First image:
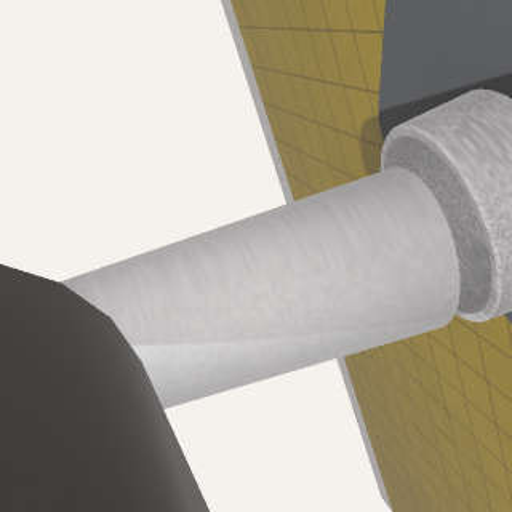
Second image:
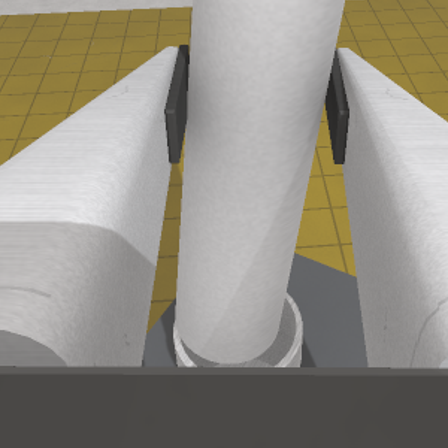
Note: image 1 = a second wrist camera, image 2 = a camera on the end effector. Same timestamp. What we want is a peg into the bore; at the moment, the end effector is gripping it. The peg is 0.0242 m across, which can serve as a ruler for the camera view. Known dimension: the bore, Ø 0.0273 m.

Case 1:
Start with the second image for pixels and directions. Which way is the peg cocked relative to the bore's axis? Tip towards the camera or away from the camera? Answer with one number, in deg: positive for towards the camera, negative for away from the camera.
-0.8
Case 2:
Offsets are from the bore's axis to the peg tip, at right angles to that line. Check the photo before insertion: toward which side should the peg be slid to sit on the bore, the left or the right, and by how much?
The right, 2.2 mm
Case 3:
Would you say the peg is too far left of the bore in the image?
Yes
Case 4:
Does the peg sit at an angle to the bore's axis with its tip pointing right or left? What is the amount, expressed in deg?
left, 7.1°
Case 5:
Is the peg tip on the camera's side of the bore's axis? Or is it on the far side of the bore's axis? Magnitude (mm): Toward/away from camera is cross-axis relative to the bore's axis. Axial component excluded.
far side, 0.3 mm
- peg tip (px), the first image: (412, 249)
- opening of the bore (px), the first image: (432, 226)
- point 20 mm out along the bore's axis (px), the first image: (293, 286)
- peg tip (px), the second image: (227, 316)
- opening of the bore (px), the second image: (238, 324)
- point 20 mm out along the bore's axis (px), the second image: (235, 266)
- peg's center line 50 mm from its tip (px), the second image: (249, 146)
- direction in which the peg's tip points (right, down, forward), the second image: [-0.11, 0.83, 0.54]
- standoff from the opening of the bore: 3.1 mm
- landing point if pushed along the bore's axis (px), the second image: (228, 324)
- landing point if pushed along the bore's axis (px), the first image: (434, 239)
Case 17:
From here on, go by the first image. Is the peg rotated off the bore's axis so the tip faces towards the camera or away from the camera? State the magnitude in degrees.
away, 3.9°
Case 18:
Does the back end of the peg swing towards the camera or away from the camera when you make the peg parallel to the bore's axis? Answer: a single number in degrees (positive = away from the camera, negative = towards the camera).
3.9
